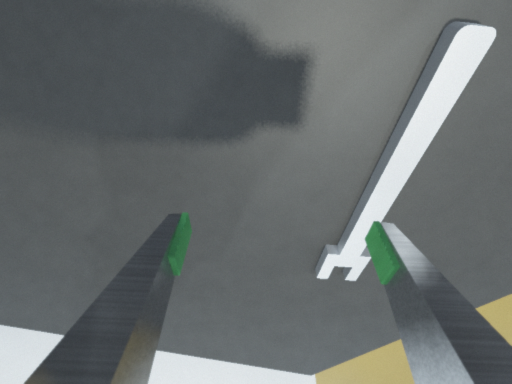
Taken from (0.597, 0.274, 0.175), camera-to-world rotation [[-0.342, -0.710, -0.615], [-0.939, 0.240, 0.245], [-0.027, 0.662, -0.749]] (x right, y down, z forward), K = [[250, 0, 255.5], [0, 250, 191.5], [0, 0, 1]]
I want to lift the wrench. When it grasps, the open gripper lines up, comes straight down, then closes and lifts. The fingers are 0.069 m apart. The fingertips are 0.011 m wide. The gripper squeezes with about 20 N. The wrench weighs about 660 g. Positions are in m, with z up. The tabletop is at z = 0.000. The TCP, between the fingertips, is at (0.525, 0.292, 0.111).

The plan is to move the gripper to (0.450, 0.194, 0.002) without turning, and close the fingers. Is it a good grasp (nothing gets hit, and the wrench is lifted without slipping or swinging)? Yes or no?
No

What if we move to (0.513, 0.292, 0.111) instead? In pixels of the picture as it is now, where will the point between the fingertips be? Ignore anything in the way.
(287, 243)

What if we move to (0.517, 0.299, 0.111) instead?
(269, 241)
